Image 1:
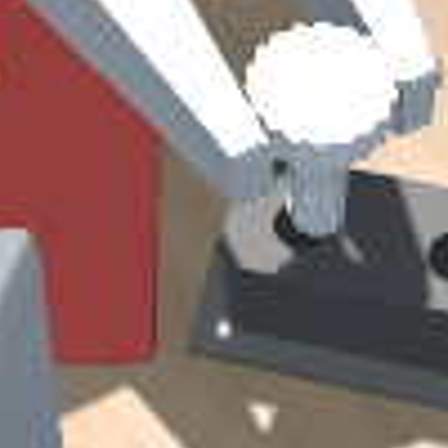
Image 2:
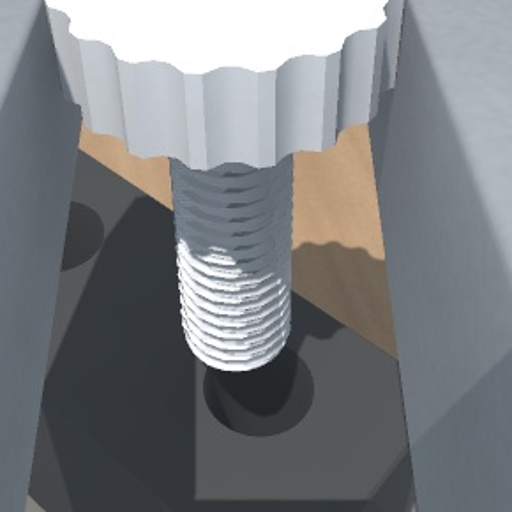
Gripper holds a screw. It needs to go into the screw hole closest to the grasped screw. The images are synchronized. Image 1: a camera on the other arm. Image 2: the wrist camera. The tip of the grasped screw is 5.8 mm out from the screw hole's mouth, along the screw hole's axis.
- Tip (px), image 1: (317, 213)
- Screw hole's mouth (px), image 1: (301, 224)
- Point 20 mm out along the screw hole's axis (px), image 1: (299, 167)
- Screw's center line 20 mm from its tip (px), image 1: (319, 151)
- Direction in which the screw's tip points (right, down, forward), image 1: [-0.02, 0.38, 0.93]
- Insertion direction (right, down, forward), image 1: [0.00, 0.36, 0.93]
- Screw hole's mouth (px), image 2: (258, 385)
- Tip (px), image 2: (236, 328)
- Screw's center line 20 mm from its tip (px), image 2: (231, 173)
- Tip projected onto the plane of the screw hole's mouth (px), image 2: (235, 365)
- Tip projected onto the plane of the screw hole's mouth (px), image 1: (317, 229)
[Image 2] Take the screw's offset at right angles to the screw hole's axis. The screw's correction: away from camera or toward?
Toward the camera.
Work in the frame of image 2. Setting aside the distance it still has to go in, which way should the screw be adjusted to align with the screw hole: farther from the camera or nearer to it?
Nearer
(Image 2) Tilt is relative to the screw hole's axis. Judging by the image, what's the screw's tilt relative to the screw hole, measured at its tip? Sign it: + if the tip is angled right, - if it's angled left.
2°
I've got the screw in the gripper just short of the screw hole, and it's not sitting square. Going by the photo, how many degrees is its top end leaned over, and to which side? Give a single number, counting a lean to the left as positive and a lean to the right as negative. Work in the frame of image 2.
2°
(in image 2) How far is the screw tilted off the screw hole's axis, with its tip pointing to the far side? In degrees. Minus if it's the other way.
1
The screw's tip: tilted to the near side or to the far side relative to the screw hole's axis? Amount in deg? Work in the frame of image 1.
1° to the near side
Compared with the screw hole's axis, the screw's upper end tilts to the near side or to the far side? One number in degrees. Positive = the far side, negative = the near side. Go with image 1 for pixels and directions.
1
